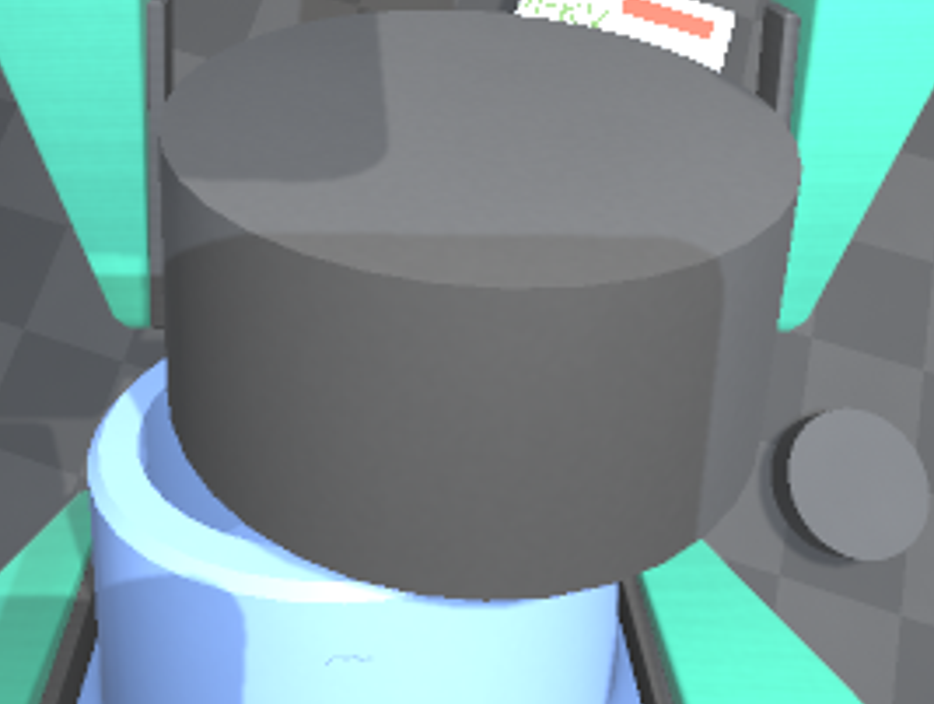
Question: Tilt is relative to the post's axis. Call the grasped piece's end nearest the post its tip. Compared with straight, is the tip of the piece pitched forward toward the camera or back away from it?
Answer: The tip is pitched back away from the camera.
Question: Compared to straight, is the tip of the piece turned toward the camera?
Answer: No
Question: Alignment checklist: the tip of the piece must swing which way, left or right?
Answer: right
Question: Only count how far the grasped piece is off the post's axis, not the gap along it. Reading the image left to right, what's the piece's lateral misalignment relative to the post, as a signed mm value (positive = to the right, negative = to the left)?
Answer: +8 mm
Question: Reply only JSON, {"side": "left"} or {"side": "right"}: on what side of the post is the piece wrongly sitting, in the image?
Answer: {"side": "right"}
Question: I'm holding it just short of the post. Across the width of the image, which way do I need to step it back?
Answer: To the left.
